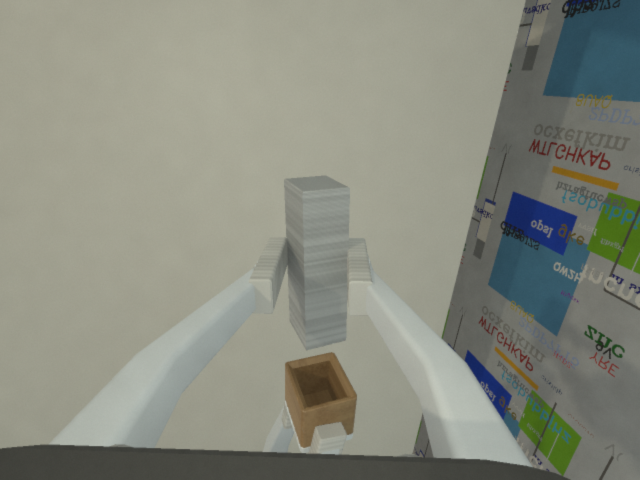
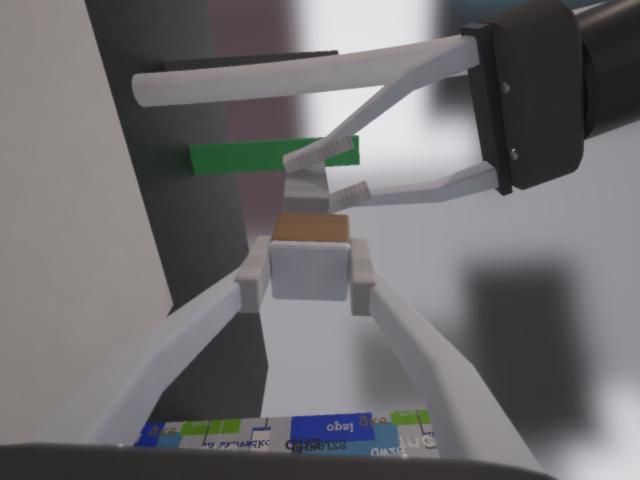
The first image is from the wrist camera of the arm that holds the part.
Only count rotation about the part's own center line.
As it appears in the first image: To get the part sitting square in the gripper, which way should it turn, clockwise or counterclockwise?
Clockwise
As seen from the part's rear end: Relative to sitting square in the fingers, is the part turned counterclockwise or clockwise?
Counterclockwise
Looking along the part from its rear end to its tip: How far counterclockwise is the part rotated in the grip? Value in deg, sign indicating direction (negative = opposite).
24
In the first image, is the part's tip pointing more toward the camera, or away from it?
Away
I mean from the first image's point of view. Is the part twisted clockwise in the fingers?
No
